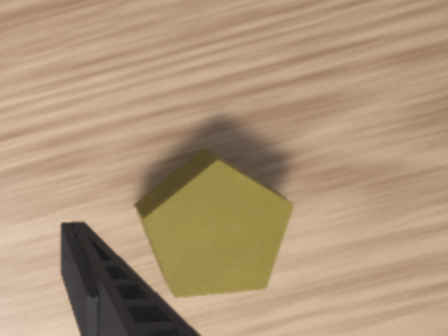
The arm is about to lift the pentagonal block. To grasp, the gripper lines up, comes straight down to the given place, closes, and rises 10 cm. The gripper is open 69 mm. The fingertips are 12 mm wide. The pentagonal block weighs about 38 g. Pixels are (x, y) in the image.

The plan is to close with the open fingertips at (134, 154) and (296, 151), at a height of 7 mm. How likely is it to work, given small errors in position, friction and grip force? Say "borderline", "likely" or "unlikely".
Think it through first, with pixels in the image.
Way in: clear.
The fingers overlap it by 9 mm from their tips.
They meet a corner or a slope.
That's too steep for friction to hold.
Answer: unlikely
